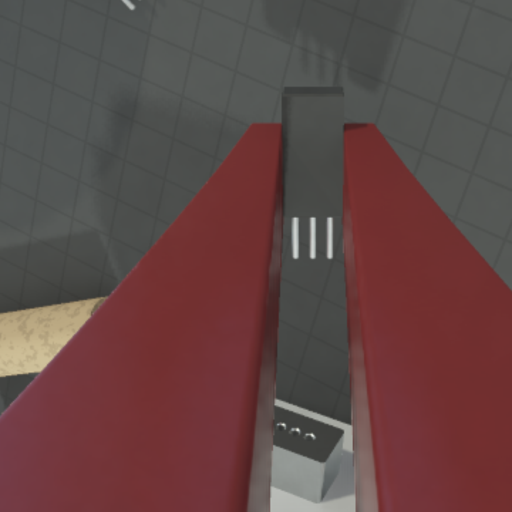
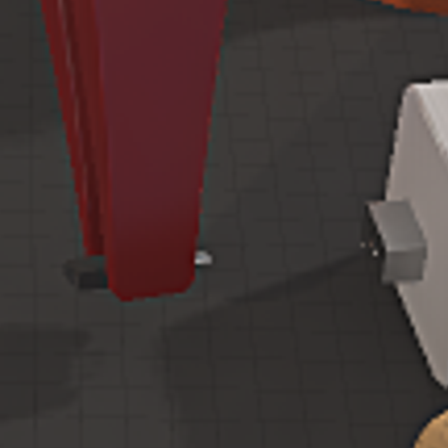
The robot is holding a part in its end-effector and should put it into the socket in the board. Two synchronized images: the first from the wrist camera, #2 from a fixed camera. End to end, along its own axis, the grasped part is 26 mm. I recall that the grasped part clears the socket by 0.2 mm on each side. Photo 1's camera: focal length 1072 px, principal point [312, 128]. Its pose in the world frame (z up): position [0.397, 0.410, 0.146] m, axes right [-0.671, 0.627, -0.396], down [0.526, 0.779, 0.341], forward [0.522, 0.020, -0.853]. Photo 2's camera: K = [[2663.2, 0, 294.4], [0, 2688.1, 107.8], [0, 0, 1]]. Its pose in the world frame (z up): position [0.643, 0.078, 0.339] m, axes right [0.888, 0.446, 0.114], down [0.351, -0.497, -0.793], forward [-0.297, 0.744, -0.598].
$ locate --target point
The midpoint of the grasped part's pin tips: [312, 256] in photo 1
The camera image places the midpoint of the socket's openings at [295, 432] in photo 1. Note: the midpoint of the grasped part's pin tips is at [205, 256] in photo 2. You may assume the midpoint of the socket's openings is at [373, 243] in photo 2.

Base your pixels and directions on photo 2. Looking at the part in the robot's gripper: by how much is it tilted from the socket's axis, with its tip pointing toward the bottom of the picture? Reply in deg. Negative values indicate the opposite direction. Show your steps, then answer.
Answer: Tip at [205, 256]
20 mm back along its center line: [103, 271]
If it were straight, that would be at [101, 265]
The difference has a component of 6.2 px toward the bottom of the picture
At about 5.46 px/mm, that's 6.2 / 5.46 = 1.1 mm
Its tail end leans asin(1.1 / 20) = 3° that way, so its tip points toward the top of the picture
Answer: -3
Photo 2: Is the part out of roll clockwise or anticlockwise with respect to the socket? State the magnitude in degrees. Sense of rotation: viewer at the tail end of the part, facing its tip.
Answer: anticlockwise, 23°
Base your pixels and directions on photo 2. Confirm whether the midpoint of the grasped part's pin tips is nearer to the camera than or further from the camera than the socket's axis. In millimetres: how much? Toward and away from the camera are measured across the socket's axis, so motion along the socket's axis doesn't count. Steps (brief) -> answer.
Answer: Photo 2: tip at [205, 256], socket at [373, 243]
Photo 1: tip at [312, 256], socket at [295, 432]
Let g be the gap along the axis, d the offset away from photo 2's camera, and s the offset downward in photo 2
s ≈ -0.1 mm
In photo 2 it looks 31.5 mm out along the axis: 0.96 g + 0.29 d = 31.5
In photo 1 it looks -0.1 mm across the axis (right is positive): 0.93 d - 0.36 s = -0.1
Solving: g = 32.9 mm, d = -0.1 mm
Answer: nearer, 0.1 mm
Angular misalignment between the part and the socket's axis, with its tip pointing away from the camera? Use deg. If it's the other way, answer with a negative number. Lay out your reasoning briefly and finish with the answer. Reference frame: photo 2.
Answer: If it were straight, the part would be seen about 77° from end-on
It's seen about 72° from end-on
Its tail end leans 77 - 72 = 5° nearer to the camera, so its tip points further from the camera
Answer: 5
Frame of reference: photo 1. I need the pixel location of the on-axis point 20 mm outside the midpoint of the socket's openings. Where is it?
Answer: [305, 328]
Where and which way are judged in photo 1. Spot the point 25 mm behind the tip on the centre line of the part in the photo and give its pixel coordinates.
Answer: [312, 99]
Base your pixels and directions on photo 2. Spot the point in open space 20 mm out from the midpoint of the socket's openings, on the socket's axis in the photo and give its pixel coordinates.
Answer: [272, 251]
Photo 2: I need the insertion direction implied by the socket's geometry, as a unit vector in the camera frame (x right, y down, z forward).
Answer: [0.96, -0.06, 0.27]
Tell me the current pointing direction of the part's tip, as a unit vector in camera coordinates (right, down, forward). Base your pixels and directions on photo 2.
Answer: [0.93, -0.12, 0.34]
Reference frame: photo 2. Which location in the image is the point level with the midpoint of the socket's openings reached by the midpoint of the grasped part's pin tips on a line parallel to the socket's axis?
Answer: [373, 242]
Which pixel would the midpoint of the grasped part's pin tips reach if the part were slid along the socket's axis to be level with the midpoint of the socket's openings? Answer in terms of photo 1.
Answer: [294, 432]
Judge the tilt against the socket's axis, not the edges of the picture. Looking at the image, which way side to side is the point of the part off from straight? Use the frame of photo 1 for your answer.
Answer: Right
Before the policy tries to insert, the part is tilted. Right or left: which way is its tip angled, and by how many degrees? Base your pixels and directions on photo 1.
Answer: Right, 5 degrees
